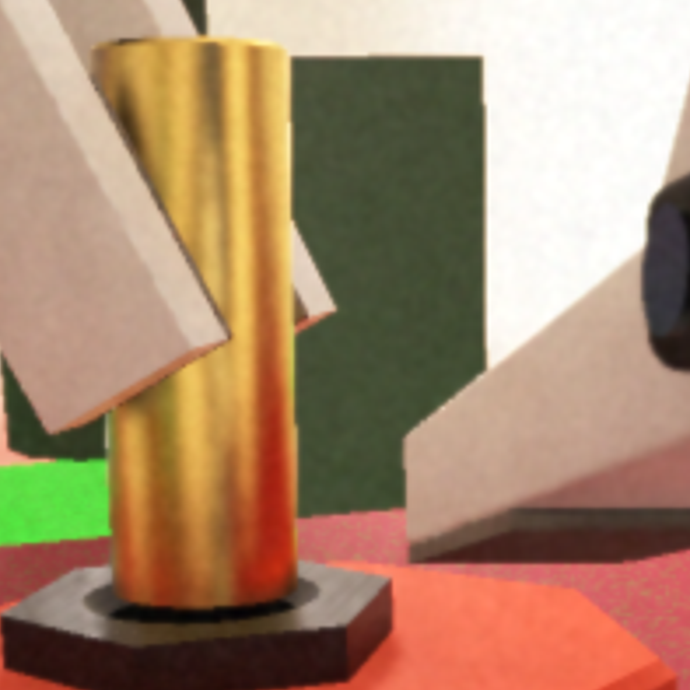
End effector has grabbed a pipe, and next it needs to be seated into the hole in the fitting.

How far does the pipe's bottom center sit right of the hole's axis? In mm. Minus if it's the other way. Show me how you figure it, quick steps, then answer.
Bottom at (205, 589), hole at (201, 594)
Gap along the axis ≈ 0.5 mm
Pushed straight in, it lands at (205, 595)
Its miss has a component of 4.4 px right
Scale that way ≈ 11.24 px/mm
Offset = 4.4 / 11.24 = 0.4 mm
Final answer: 0.4

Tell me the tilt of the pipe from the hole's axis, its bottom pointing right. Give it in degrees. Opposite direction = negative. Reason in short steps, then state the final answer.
Bottom at (205, 589)
30 mm back along its center line: (194, 241)
If it were straight, that would be at (186, 241)
The difference has a component of 8.4 px right
At about 11.86 px/mm, that's 8.4 / 11.86 = 0.7 mm
Its upper end leans asin(0.7 / 30) = 1° that way, so its bottom points left
Final answer: -1

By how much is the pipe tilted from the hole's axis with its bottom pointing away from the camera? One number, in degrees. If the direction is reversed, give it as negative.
-2
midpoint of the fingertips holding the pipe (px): (202, 367)
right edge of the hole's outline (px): (298, 590)
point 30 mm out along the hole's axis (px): (182, 248)
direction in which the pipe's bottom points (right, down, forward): [0.01, 0.97, 0.26]
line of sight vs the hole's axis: 77°
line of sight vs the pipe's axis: 79°
